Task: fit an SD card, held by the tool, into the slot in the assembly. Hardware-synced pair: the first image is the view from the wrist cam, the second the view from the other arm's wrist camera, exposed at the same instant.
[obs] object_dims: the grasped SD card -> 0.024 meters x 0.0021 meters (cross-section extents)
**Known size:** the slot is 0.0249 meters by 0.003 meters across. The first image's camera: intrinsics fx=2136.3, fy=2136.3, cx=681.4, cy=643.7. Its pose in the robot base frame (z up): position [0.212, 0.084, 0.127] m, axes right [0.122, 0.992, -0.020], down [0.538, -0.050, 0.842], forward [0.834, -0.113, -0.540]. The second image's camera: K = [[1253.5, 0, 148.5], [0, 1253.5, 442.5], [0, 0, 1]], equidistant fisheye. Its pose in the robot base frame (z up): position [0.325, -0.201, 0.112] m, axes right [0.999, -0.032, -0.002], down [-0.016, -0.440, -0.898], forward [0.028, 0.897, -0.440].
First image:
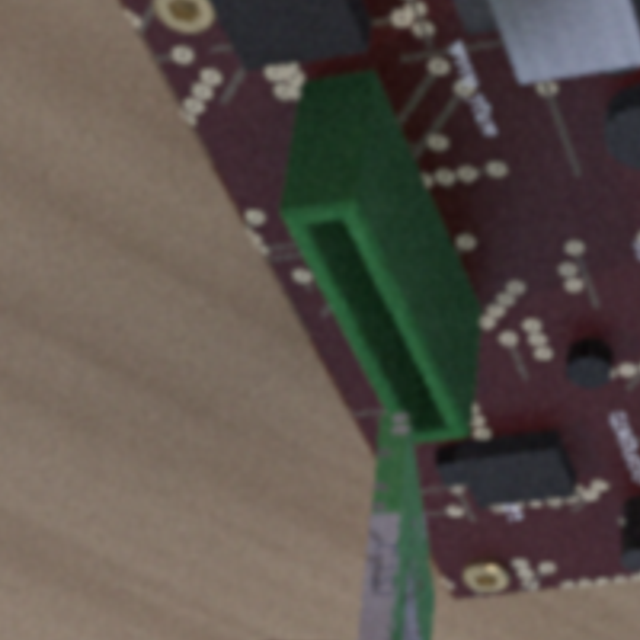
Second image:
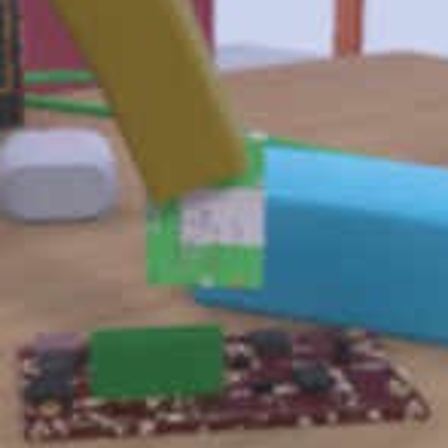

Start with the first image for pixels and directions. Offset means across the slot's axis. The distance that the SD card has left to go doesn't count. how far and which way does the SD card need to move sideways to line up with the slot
3.8 mm left
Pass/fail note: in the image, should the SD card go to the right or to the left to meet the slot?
To the left
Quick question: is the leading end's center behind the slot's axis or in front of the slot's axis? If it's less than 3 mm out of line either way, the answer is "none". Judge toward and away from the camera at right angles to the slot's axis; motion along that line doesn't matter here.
Behind
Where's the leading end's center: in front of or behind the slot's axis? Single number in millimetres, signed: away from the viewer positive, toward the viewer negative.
9.1
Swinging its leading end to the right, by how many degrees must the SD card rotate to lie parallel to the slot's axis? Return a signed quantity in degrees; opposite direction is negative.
1
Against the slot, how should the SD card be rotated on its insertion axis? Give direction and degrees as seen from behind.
Anticlockwise 13°
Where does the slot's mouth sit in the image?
(381, 334)
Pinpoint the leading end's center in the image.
(410, 509)
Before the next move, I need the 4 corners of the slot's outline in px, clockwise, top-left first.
(305, 226), (343, 220), (448, 430), (414, 434)
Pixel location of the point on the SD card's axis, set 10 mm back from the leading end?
(400, 614)
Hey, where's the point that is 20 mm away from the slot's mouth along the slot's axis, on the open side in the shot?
(354, 545)
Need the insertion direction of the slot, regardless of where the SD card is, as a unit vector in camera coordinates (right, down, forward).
[0.02, -0.84, 0.54]
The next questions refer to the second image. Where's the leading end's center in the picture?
(203, 285)
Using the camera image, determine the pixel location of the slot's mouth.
(156, 330)
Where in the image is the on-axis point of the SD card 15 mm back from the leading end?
(204, 215)
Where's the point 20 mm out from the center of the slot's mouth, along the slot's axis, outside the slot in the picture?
(156, 238)
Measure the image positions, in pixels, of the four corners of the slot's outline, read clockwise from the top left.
(96, 331), (214, 325), (216, 330), (98, 336)
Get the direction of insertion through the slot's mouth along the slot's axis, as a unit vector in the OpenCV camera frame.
[0.00, 0.90, 0.44]
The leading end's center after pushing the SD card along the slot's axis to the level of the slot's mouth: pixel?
(203, 328)
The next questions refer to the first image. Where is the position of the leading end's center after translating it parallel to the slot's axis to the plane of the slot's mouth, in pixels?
(420, 413)
